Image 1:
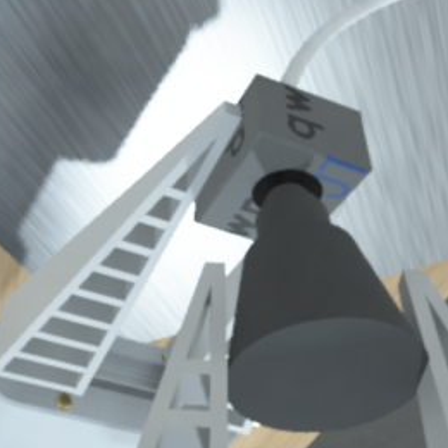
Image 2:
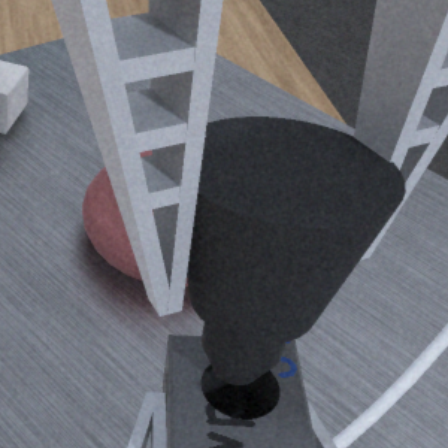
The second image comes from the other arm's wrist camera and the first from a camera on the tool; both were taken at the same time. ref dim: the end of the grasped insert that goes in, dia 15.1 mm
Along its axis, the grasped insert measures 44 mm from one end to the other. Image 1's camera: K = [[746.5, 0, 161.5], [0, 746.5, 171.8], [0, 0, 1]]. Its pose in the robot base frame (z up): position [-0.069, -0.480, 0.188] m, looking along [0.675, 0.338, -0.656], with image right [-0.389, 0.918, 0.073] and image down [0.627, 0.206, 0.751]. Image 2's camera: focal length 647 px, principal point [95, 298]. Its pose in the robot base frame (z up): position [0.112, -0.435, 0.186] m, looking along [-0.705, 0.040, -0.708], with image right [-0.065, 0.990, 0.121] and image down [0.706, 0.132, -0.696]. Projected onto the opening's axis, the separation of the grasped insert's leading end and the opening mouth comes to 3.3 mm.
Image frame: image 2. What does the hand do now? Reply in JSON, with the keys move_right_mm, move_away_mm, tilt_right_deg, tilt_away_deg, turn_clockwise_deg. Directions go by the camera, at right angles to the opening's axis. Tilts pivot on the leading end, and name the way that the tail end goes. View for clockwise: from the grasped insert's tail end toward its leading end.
{"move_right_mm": 1.7, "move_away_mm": -1.3, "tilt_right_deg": 0, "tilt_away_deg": -6, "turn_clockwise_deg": 0}
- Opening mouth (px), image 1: [287, 193]
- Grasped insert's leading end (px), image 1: [287, 198]
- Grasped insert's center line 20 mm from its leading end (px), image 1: [302, 270]
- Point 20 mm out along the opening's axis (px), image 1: [294, 268]
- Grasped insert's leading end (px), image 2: [235, 368]
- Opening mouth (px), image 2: [240, 386]
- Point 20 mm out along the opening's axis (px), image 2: [258, 317]
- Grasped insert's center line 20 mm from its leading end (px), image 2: [255, 289]
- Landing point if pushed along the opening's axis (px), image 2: [232, 379]
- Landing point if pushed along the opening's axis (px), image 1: [285, 186]
